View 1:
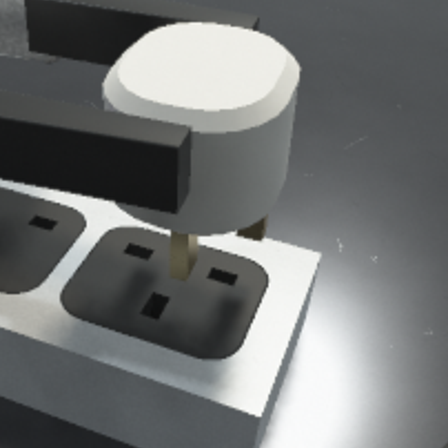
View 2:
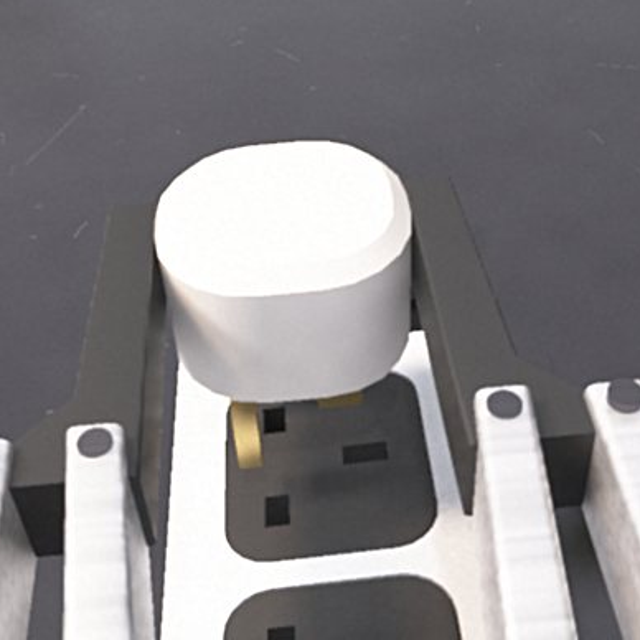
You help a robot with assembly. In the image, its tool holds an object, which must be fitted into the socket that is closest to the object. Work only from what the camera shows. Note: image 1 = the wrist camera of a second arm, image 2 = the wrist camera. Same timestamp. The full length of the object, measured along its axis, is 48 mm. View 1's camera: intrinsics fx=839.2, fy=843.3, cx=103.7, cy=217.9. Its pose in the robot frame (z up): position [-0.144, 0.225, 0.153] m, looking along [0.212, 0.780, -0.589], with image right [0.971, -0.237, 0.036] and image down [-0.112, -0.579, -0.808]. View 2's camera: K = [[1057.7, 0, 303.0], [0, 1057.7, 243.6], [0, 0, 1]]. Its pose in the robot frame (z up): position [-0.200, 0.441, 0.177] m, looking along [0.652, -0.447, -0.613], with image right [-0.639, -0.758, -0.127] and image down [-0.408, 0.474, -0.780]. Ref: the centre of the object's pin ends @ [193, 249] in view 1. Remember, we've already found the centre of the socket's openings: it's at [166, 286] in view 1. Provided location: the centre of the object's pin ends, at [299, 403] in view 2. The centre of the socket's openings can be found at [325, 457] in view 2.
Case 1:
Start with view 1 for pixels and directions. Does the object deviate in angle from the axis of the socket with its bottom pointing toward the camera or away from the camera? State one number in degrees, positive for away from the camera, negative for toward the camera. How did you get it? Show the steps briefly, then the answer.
If it were straight, the object would be seen about 52° from end-on
It's seen about 49° from end-on
Its rear end leans 52 - 49 = 3° toward the camera, so its bottom points away from the camera
=> +3

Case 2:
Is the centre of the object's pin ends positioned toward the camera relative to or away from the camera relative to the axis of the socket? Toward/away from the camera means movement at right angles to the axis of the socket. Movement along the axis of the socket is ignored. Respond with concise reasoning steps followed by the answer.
View 1: bottom at [193, 249], socket at [166, 286]
View 2: bottom at [299, 403], socket at [325, 457]
Let g be the gap along the axis, d the offset away from view 1's camera, and s the offset to the right in view 1
s ≈ 5.3 mm
In view 1 it looks 9.2 mm out along the axis: 0.76 g + 0.65 d - 0.01 s = 9.2
In view 2 it looks -3.0 mm across the axis (right is positive): -0.98 d - 0.2 s = -3.0
Solving: g = 10.5 mm, d = 2.0 mm
=> Away

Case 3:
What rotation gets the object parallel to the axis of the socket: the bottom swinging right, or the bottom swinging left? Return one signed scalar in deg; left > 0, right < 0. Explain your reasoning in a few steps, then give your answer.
Bottom at [193, 249]
30 mm back along its center line: [199, 140]
If it were straight, that would be at [207, 137]
The difference has a component of 8.2 px left
At about 4.78 px/mm, that's 8.2 / 4.78 = 1.7 mm
Its rear end leans asin(1.7 / 30) = 3° that way, so its bottom points right
=> +3

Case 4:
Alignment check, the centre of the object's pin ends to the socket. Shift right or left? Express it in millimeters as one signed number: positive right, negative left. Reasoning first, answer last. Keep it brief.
Bottom at [193, 249], socket at [166, 286]
Gap along the axis ≈ 10.5 mm
Pushed straight in, it lands at [189, 284]
Its miss has a component of 22.4 px right
Scale that way ≈ 4.2 px/mm
Offset = 22.4 / 4.2 = 5.3 mm
=> -5.3
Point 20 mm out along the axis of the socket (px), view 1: [173, 218]
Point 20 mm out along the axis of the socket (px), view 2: [312, 383]
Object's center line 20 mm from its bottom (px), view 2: [292, 327]
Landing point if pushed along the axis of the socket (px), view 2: [306, 441]

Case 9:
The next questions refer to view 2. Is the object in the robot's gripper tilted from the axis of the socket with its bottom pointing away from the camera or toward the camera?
Away

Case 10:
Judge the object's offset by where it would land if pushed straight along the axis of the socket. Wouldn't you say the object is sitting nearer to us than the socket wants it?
No

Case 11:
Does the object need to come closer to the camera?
Yes.
